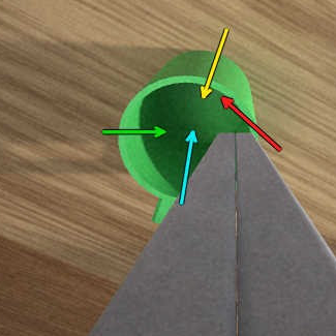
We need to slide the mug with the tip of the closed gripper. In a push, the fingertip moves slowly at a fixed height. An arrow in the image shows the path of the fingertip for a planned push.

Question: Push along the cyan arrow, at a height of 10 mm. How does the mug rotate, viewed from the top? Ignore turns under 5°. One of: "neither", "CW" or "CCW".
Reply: neither
